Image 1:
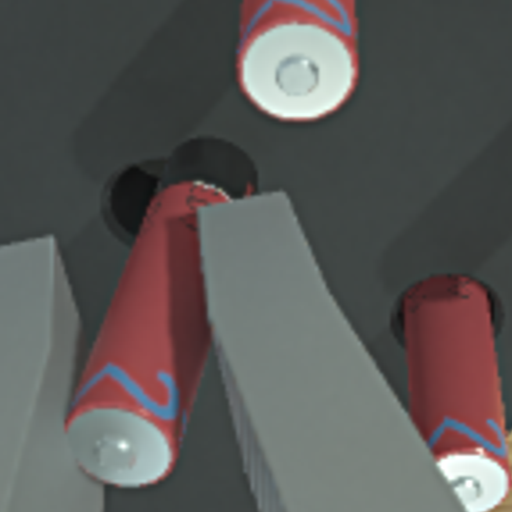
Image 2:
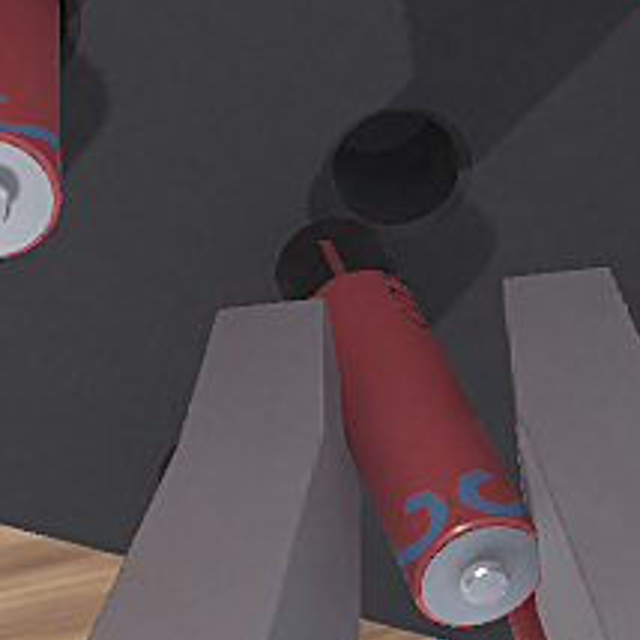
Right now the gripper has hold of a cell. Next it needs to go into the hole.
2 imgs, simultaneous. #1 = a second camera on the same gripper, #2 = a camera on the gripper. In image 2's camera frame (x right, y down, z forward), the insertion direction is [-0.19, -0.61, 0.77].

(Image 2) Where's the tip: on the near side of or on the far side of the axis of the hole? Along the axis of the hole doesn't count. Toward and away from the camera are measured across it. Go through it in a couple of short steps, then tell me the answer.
Image 2: tip at (330, 265), hole at (397, 174)
Image 1: tip at (212, 174), hole at (160, 207)
Let g be the gap along the axis, d the offset away from image 2's camera, and s the offset to the right in image 2
s ≈ -8.0 mm
In image 2 it looks 6.1 mm out along the axis: 0.52 g + 0.85 d + 0.04 s = 6.1
In image 1 it looks -4.5 mm out along the axis: 0.57 g - 0.75 d + 0.33 s = -4.5
Solving: g = 3.7 mm, d = 5.3 mm
Answer: far side
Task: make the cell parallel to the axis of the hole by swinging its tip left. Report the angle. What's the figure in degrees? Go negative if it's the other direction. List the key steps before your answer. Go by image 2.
Tip at (330, 265)
30 mm back along its center line: (426, 461)
If it were straight, that would be at (376, 471)
The difference has a component of 50.9 px right
At about 12.65 px/mm, that's 50.9 / 12.65 = 4.0 mm
Its back end leans asin(4.0 / 30) = 8° that way, so its tip points left
Answer: -8
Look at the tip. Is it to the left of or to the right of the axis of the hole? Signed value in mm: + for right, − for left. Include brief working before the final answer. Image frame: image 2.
Tip at (330, 265), hole at (397, 174)
Gap along the axis ≈ 3.7 mm
Pushed straight in, it lands at (325, 243)
Its miss has a component of 86.7 px left
Scale that way ≈ 10.81 px/mm
Offset = 86.7 / 10.81 = 8.0 mm
Answer: -8.0
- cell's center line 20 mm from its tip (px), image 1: (174, 283)
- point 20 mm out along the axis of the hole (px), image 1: (144, 314)
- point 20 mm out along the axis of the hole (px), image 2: (433, 295)
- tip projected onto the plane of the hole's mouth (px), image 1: (214, 156)
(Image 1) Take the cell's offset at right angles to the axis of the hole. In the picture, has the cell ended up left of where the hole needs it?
No
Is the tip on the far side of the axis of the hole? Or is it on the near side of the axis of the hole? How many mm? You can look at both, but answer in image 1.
7.9 mm to the near side
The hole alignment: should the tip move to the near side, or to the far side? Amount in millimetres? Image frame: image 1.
7.9 mm to the far side
